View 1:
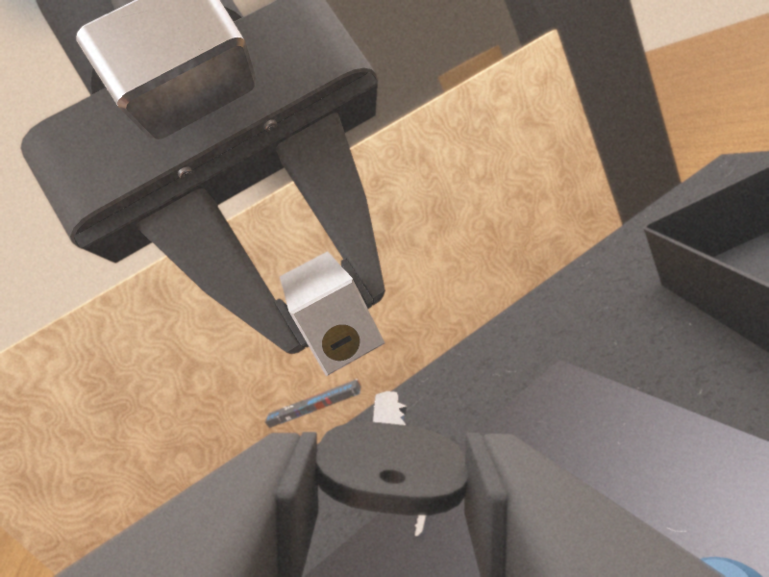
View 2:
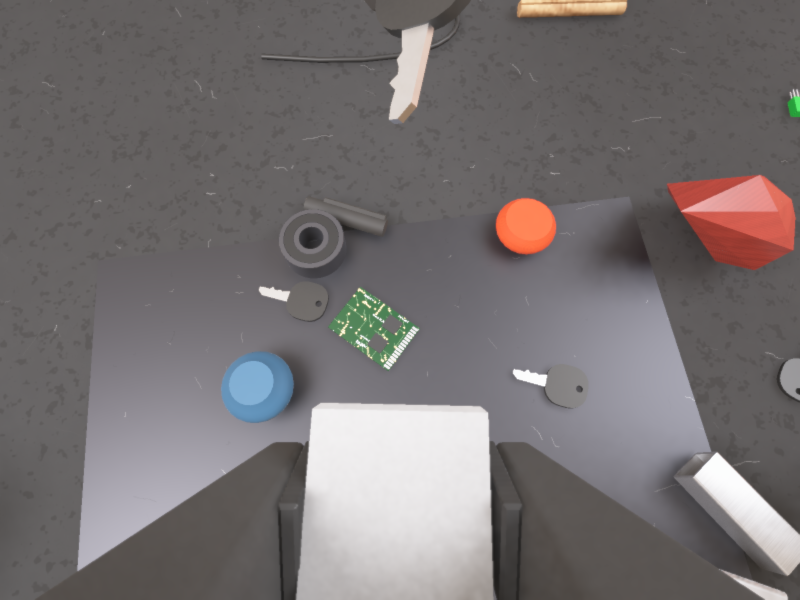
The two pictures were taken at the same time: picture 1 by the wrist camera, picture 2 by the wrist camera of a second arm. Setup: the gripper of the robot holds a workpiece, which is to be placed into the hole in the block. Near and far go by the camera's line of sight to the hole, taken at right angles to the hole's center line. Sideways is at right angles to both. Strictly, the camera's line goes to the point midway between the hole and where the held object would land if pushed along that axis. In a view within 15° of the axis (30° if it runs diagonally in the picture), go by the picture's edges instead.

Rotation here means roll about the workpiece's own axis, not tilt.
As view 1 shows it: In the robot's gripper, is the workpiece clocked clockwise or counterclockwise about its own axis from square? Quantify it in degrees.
6° clockwise
